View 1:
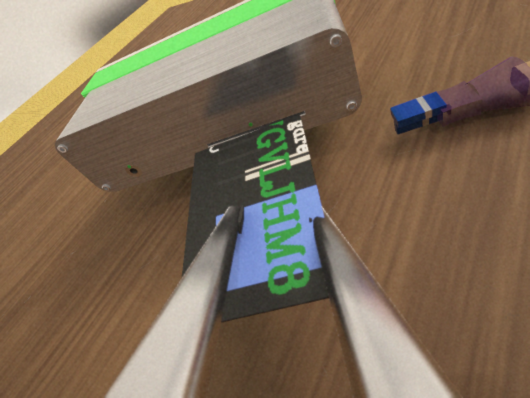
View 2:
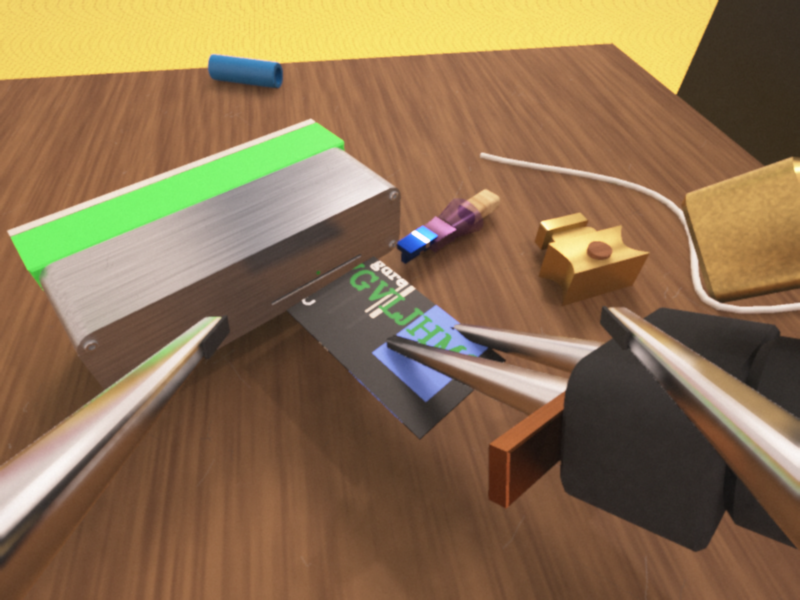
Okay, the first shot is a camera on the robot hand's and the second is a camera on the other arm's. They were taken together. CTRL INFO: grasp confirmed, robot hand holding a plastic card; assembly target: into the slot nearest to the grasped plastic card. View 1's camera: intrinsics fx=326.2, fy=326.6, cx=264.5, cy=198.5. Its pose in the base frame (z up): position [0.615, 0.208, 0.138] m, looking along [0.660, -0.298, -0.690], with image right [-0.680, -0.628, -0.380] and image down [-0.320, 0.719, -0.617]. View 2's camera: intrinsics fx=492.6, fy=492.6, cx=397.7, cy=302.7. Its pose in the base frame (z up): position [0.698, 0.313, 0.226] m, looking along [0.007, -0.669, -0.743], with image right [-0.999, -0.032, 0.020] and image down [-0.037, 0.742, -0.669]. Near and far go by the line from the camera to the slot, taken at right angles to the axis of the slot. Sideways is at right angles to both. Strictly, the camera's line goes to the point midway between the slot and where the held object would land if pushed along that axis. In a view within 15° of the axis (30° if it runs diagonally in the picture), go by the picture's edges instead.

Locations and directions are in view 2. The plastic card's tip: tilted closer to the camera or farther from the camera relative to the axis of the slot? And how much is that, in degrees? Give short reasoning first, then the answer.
Tip at [332, 282]
50 mm back along its center line: [404, 344]
If it were straight, that would be at [399, 345]
The difference has a component of 3.2 px farther from the camera
At about 1.01 px/mm, that's 3.2 / 1.01 = 3.2 mm
Its tail end leans asin(3.2 / 50) = 4° that way, so its tip points closer to the camera
So: closer, 4°
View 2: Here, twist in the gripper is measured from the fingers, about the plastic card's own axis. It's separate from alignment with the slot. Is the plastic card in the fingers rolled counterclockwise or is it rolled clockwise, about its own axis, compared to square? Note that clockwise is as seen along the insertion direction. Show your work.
Across its tip, its midline runs from [289, 308] to [371, 257]
Square in the fingers, that would run from [289, 294] to [369, 270]
So it's rolled about 20° counterclockwise
So: counterclockwise
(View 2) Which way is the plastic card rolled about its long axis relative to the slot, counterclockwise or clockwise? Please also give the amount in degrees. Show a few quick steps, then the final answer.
Across its tip, its midline runs from [289, 308] to [371, 257]
Matched to the slot, that would run from [289, 309] to [371, 257]
So it's rolled about 0°
So: 0°
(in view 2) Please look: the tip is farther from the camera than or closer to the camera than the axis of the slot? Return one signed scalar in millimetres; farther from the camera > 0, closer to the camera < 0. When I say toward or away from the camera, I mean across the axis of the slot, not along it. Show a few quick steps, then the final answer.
View 2: tip at [332, 282], slot at [318, 277]
View 1: tip at [245, 134], slot at [253, 130]
Let g be the gap along the axis, d the offset away from view 2's camera, and s the offset downward in view 2
s ≈ -3.2 mm
In view 2 it looks 6.1 mm out along the axis: 0.78 g + 0.62 d = 6.1
In view 1 it looks -3.8 mm across the axis (right is positive): 0.79 d - 0.61 s = -3.8
Solving: g = 13.6 mm, d = -7.3 mm
So: -7.3
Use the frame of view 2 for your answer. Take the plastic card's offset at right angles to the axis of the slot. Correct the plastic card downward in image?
Yes
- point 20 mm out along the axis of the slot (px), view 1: [252, 155]
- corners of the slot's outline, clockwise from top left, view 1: [208, 144], [302, 112], [303, 114], [209, 146]
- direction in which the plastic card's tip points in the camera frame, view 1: [-0.07, -0.76, 0.65]
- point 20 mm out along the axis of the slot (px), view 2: [342, 300]
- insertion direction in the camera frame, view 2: [-0.65, -0.57, 0.50]
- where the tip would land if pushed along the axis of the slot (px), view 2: [316, 267]
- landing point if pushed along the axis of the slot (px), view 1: [246, 118]
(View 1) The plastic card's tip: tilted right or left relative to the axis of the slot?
left
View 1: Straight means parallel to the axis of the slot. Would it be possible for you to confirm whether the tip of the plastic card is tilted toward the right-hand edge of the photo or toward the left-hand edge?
It is tilted toward the left-hand edge.
